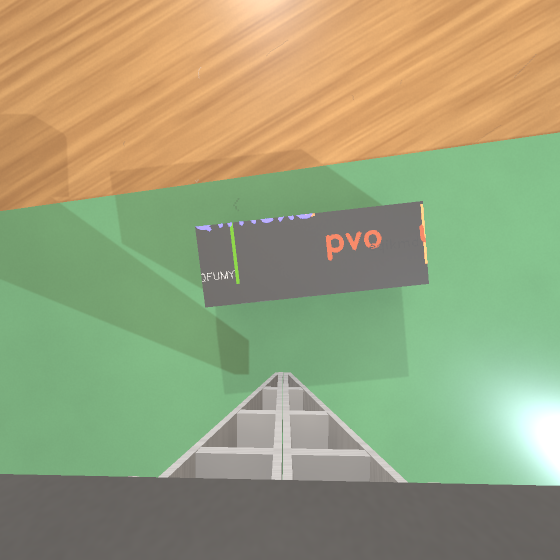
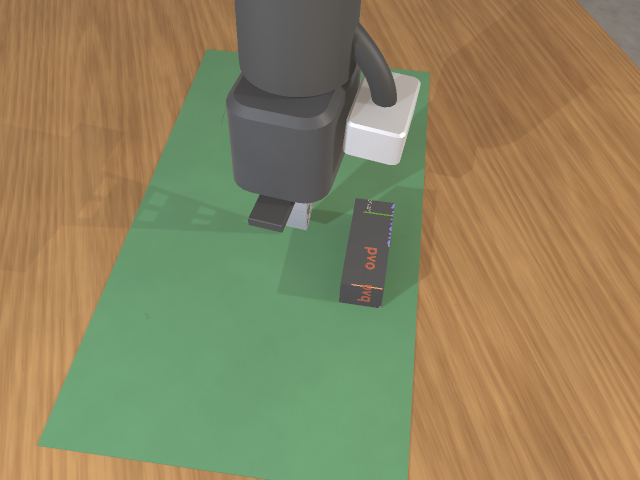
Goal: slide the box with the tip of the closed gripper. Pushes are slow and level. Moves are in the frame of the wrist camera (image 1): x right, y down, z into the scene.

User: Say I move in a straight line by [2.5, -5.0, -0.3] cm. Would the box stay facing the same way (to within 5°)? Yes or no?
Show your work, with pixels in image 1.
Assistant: The push goes from [282, 390] to [348, 262].
In image 1, it goes mostly up.
The center of mass is at [308, 256].
The push's line passes right of the center of mass.
Pushing up, right of the center of mass, turns it counterclockwise.
Answer: No

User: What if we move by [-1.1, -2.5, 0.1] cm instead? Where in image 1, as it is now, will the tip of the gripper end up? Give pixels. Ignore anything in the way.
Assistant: [255, 325]
